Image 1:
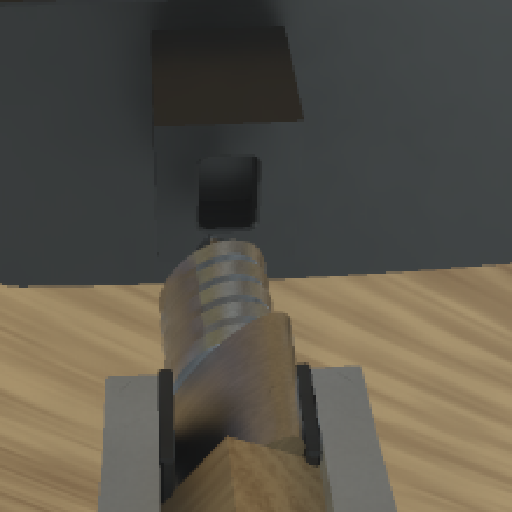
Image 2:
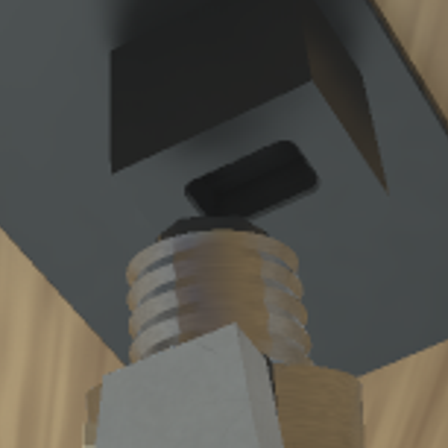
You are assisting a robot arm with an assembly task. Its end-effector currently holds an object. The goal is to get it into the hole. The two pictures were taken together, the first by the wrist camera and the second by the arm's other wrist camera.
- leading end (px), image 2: (209,228)
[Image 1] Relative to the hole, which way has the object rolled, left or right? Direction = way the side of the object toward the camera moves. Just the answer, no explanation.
right
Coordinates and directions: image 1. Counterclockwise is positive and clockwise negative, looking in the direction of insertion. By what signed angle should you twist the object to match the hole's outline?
+30°
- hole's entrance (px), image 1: (228,195)
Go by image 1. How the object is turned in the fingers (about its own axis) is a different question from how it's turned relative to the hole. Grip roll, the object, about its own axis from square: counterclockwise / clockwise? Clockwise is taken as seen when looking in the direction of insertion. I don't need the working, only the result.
clockwise
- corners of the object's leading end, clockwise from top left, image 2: (178,217), (240,215), (238,239), (178,241)
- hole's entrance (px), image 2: (252,187)
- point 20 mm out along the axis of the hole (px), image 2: (266,311)
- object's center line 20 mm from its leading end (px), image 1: (220,359)
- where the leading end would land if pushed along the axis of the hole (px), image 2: (205,183)
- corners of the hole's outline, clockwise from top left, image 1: (198,159), (259,156), (256,228), (198,231)
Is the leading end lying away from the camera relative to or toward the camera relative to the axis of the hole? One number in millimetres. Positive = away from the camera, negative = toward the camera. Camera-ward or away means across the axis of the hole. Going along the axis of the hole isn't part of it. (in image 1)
4
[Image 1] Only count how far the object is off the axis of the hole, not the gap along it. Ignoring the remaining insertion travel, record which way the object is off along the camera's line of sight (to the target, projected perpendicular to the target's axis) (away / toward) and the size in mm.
Away, 4 mm
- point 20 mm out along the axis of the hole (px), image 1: (238,293)
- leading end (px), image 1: (207,254)
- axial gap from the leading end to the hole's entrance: 8 mm
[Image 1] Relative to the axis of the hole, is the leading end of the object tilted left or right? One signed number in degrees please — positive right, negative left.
-2
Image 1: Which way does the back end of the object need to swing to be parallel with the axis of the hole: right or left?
left
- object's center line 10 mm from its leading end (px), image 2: (215,294)
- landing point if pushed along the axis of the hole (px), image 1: (204,218)
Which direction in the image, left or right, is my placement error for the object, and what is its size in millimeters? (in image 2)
Left, 5 mm
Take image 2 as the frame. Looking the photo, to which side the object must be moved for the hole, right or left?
Right
